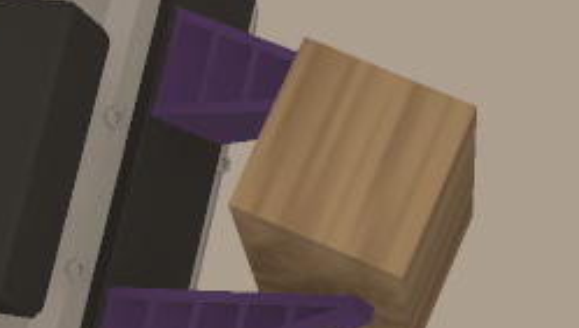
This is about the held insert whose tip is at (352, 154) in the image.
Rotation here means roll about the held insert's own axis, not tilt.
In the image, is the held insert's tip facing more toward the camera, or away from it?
Toward
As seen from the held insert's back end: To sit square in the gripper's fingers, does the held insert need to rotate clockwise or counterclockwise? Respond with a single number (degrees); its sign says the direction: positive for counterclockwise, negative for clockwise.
-12
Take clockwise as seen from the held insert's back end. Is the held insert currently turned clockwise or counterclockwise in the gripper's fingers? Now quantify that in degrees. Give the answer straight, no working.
Counterclockwise, 12°
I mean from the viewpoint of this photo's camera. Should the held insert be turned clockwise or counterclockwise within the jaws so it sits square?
Counterclockwise
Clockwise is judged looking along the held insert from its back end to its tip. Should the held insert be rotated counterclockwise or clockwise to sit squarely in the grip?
Clockwise
